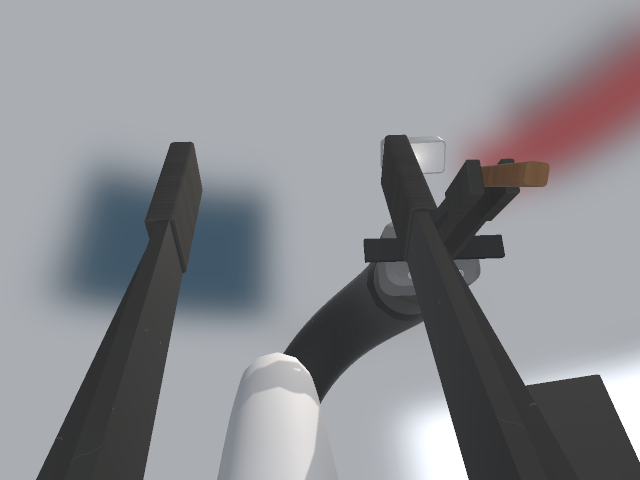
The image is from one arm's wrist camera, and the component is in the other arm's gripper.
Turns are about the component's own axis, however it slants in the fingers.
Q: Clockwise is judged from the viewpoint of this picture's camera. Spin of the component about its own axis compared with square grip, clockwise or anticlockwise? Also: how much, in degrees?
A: 8° clockwise
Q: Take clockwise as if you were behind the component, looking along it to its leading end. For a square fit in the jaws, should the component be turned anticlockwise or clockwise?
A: clockwise
